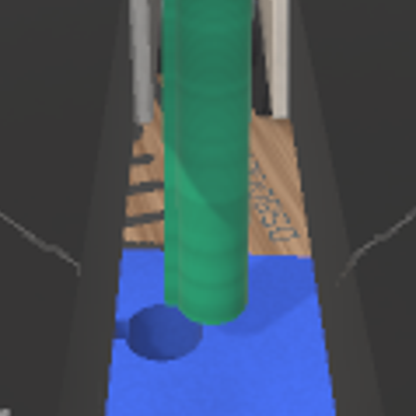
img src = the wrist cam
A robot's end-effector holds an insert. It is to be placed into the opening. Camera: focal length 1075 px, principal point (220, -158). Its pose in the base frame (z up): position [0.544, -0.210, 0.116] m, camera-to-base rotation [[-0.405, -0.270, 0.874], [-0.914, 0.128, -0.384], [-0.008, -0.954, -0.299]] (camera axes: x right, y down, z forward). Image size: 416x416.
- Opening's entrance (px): (163, 331)
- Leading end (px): (212, 299)
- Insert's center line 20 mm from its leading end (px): (213, 136)
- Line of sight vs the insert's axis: 49 deg
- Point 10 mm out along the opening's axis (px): (161, 253)
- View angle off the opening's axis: 48 deg
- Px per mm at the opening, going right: 9.3
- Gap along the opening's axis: 4 mm
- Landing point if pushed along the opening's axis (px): (212, 331)
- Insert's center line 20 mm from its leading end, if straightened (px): (210, 136)

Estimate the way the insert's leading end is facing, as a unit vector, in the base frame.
[0.01, 0.01, -1.00]

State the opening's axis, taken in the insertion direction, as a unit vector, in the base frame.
[0.00, 0.00, -1.00]

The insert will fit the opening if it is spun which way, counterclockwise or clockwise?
clockwise

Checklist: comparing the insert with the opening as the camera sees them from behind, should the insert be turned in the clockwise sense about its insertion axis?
Yes

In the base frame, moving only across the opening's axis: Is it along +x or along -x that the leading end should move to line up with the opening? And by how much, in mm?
2 mm +x
